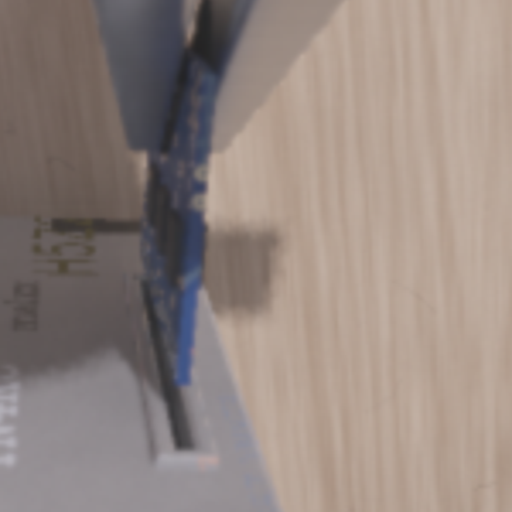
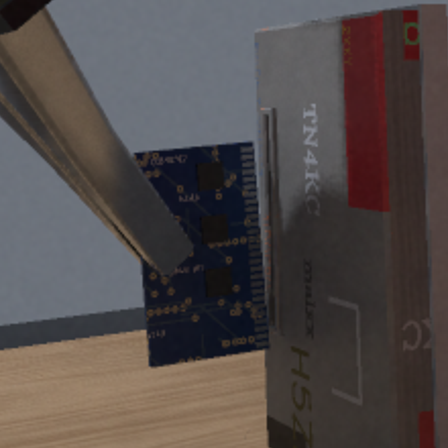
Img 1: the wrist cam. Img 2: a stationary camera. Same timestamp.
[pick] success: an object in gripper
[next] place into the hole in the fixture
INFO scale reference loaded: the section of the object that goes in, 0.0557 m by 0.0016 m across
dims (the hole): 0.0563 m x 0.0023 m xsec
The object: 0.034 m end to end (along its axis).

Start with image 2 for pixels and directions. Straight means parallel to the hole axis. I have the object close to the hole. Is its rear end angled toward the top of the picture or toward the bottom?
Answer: Bottom

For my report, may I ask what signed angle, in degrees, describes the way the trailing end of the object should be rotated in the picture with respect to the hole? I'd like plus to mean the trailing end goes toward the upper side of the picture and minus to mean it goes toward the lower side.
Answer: +3°

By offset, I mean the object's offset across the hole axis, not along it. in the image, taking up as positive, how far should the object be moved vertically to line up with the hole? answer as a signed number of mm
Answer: +6.2 mm

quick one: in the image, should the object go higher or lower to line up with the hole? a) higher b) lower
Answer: a
